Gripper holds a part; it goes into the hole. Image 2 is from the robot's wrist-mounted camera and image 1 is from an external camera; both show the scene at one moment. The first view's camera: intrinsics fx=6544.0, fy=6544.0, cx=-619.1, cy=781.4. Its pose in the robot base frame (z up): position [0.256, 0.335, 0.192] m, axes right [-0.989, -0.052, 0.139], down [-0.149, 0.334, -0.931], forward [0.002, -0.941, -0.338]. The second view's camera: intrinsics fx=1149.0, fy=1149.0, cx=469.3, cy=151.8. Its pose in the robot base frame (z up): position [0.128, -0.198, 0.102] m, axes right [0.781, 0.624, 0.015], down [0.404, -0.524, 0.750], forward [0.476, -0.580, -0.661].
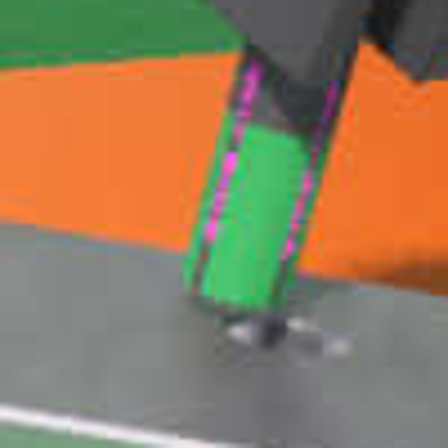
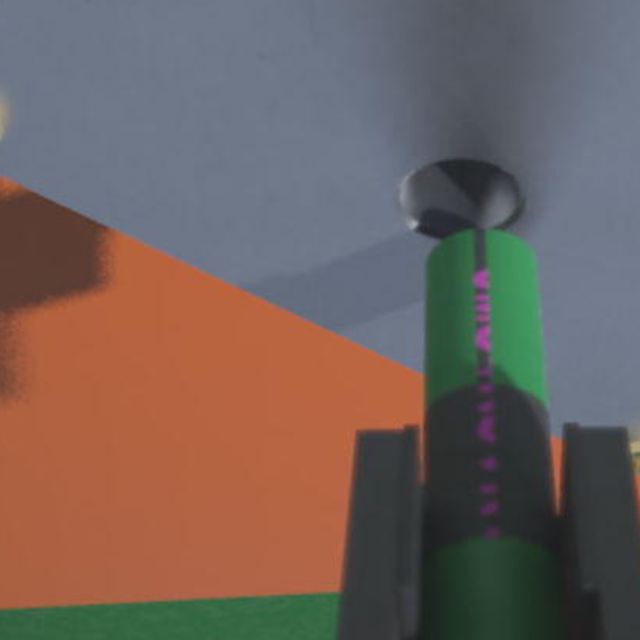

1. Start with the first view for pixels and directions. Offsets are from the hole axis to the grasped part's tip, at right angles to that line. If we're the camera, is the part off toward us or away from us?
away from us
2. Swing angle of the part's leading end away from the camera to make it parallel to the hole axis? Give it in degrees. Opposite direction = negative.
-5
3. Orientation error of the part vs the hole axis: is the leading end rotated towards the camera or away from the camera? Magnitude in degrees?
5° away
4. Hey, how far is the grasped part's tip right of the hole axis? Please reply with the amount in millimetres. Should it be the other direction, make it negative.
-6
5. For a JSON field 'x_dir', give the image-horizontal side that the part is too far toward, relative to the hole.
left
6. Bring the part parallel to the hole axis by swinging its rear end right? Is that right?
no
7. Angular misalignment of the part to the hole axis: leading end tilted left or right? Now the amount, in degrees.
4° left
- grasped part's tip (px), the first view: (233, 289)
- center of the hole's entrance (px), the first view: (286, 335)
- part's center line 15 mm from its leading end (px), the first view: (274, 142)
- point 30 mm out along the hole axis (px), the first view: (346, 25)
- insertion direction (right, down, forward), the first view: [-0.14, 0.93, 0.34]
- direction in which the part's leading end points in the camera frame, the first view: [-0.20, 0.88, 0.42]
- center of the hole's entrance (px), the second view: (460, 202)
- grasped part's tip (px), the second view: (480, 264)
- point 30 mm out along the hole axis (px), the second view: (463, 513)
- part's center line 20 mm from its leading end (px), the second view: (487, 446)
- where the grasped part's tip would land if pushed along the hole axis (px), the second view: (480, 241)
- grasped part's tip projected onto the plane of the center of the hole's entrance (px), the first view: (228, 317)
